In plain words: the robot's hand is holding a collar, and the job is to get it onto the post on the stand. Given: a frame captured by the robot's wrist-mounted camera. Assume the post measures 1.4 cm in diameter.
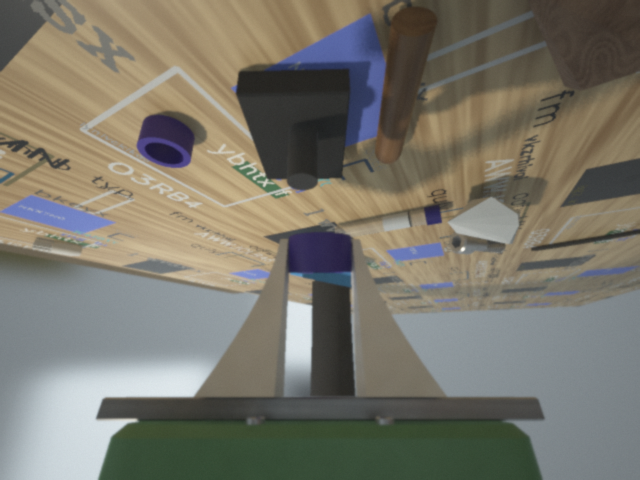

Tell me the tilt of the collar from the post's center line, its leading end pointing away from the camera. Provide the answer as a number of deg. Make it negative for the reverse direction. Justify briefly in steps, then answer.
If it were straight, the collar would be seen about 69° from end-on
It's seen about 81° from end-on
Its back end leans 81 - 69 = 12° farther from the camera, so its leading end points closer to the camera
=> -12
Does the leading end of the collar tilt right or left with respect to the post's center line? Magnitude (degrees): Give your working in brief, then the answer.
Leading end at (319, 236)
10 mm back along its center line: (320, 261)
If it were straight, that would be at (320, 260)
The difference has a component of 0.3 px right
At about 2.46 px/mm, that's 0.3 / 2.46 = 0.1 mm
Its back end leans asin(0.1 / 10) = 1° that way, so its leading end points left
=> Left, 1°
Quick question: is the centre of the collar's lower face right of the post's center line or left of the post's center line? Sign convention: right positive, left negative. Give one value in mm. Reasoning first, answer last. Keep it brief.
Leading end at (319, 236), post at (302, 182)
Gap along the axis ≈ 26.3 mm
Pushed straight on, it lands at (319, 181)
Its miss has a component of 17.3 px right
Scale that way ≈ 2.23 px/mm
Offset = 17.3 / 2.23 = 7.8 mm
=> +7.8
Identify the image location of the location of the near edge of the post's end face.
(301, 173)
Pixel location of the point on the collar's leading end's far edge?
(318, 241)
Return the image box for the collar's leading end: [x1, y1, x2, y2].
[288, 231, 351, 241]
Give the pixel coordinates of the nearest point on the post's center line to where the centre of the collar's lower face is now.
(301, 237)
